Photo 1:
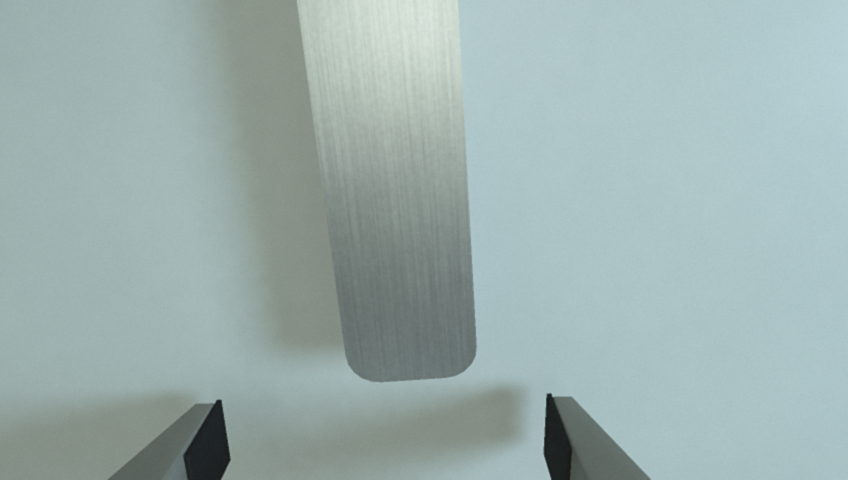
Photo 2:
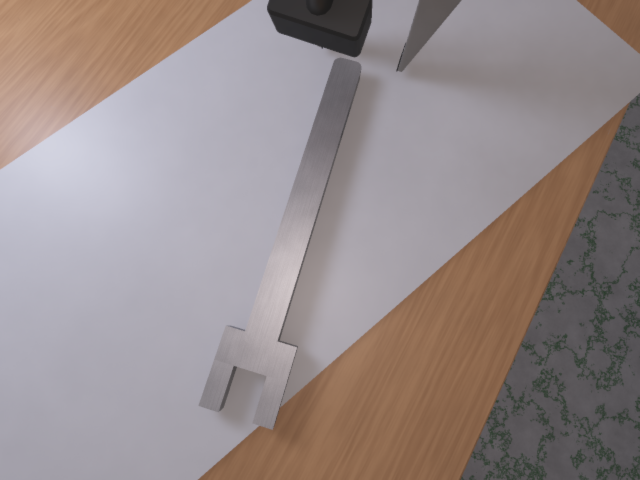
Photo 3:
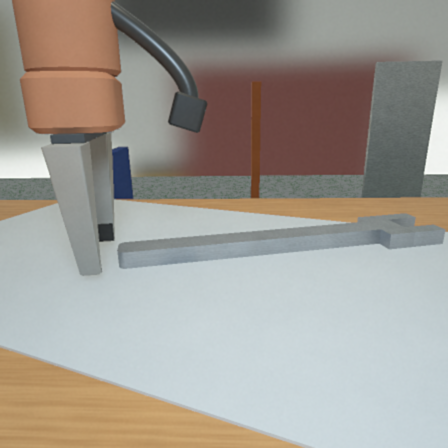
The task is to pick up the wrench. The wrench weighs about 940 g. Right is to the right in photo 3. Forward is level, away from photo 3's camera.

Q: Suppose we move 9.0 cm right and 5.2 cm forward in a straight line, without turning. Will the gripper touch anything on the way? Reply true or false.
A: true
